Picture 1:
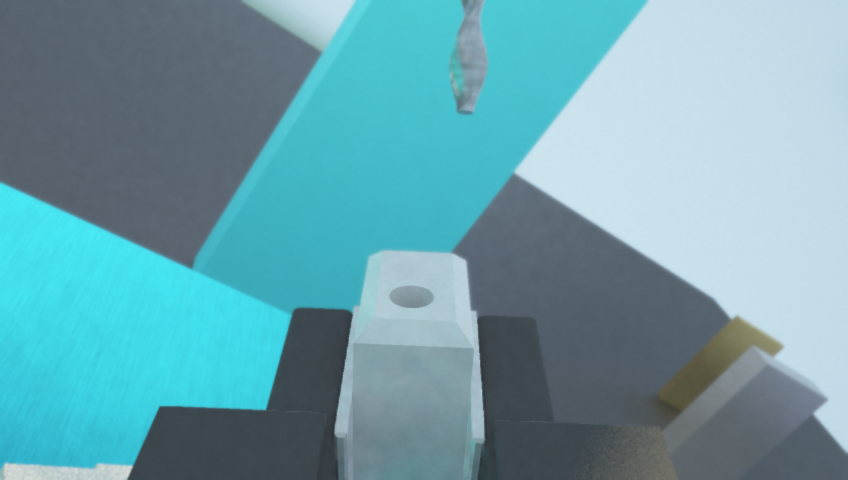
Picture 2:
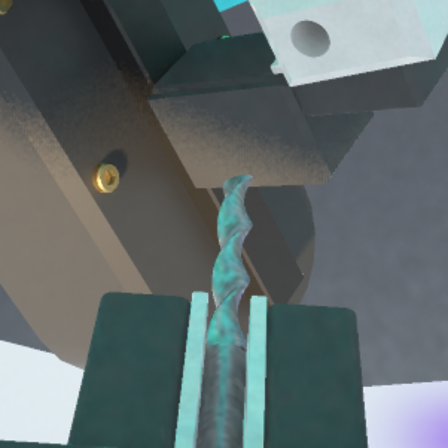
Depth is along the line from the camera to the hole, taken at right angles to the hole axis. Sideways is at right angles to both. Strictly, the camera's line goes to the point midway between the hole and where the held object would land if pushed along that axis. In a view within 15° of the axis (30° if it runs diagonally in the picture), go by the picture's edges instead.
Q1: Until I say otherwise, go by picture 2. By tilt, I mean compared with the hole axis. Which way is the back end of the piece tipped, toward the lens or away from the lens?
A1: Toward the lens

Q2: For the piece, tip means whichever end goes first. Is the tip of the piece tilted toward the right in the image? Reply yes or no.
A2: no

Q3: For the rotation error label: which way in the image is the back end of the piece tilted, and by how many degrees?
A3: Right, 15°

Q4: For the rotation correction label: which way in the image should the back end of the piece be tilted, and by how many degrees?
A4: Left, 15°

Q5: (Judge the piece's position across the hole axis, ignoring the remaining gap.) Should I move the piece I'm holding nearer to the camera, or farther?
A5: I should move it nearer.

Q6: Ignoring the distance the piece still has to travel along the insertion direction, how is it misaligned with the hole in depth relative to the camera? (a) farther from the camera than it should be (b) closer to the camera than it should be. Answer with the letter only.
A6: a
